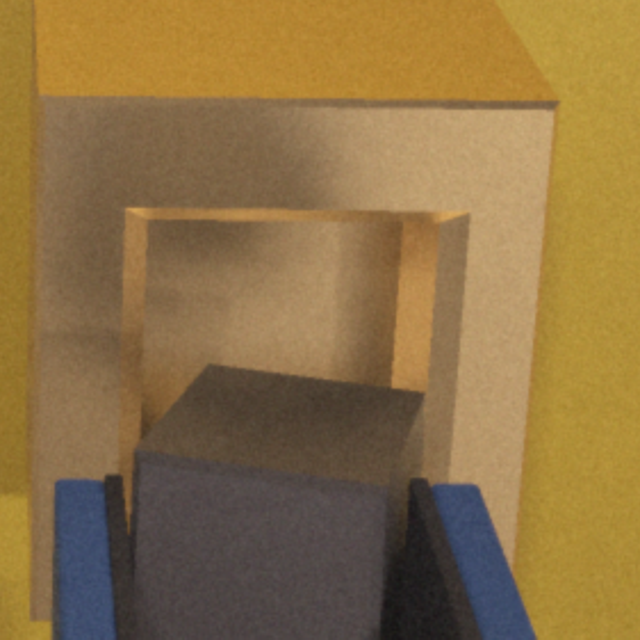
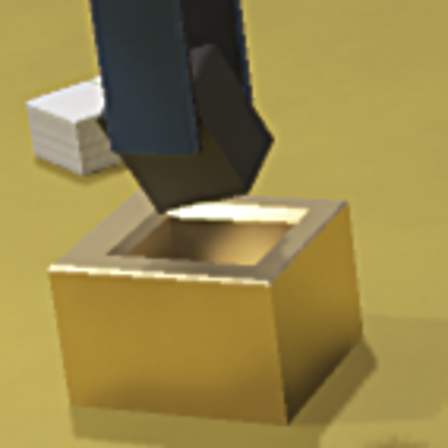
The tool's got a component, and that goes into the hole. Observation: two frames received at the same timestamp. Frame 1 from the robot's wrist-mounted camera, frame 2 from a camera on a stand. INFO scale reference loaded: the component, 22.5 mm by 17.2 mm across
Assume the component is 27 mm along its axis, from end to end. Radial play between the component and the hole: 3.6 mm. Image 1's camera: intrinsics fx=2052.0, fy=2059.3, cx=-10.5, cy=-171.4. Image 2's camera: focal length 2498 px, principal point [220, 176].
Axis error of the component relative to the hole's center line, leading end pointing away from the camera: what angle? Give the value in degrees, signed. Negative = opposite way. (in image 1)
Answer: 21
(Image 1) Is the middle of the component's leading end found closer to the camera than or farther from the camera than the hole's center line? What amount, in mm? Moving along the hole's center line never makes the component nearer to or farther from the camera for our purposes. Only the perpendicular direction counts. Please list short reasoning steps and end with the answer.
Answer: Image 1: leading end at [309, 518], hole at [287, 392]
Image 2: leading end at [218, 179], hole at [207, 232]
Let g be the gap along the axis, d the offset away from image 1's camera, and s the offset to the right in image 1
s ≈ -0.7 mm
In image 1 it looks 9.6 mm out along the axis: 0.53 g + 0.85 d = 9.6
In image 2 it looks 10.5 mm out along the axis: 0.93 g - 0.08 d + 0.37 s = 10.5
Solving: g = 11.9 mm, d = 3.9 mm
Answer: Farther, 3.9 mm
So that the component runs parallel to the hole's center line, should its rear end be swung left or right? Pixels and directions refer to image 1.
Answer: Right
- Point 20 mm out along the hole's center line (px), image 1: [323, 536]
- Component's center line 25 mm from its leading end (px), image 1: [252, 630]
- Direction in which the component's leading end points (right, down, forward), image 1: [0.30, 0.02, 0.95]
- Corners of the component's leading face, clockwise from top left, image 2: [189, 165], [272, 144], [249, 194], [164, 214]
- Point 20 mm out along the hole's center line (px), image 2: [195, 142]
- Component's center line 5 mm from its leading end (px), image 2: [206, 161]
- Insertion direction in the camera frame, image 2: [0.12, 0.93, 0.36]
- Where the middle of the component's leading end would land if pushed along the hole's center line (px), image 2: [225, 233]
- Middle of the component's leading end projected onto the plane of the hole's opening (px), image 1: [289, 434]
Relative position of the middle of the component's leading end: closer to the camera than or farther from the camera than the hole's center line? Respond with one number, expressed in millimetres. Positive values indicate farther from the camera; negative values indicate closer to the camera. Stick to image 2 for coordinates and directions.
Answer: -1.6
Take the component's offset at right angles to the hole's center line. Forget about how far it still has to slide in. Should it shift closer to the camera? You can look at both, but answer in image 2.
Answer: No
